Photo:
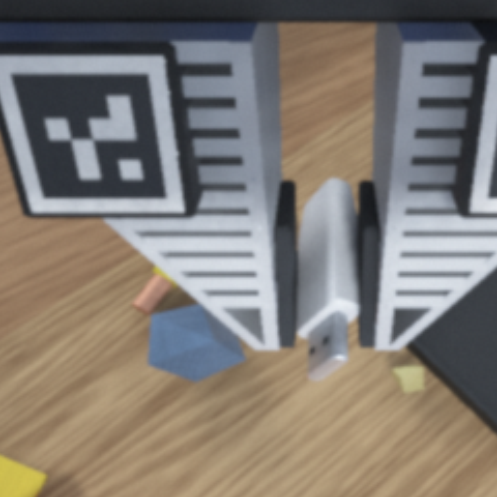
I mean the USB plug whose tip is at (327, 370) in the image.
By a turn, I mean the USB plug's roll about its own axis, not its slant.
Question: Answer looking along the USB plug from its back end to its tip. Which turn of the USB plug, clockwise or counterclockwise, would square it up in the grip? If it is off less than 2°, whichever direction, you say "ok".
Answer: Clockwise
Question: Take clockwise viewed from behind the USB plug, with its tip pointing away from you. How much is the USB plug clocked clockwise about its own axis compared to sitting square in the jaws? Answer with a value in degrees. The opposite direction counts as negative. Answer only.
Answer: -30
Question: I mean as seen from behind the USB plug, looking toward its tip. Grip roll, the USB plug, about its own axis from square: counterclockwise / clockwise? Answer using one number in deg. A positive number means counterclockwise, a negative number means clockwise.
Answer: 30
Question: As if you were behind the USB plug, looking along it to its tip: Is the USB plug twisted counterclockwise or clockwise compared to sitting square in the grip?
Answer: Counterclockwise
